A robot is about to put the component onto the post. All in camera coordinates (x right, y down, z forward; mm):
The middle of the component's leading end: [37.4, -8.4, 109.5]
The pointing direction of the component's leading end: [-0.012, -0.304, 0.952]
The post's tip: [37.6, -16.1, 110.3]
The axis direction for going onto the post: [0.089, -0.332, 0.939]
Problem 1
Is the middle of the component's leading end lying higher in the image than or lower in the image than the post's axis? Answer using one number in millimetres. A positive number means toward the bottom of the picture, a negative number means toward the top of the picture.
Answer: +7.0

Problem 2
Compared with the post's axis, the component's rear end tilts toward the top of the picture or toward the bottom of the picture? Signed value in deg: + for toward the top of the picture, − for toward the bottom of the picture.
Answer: +2

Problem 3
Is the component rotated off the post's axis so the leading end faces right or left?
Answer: Left
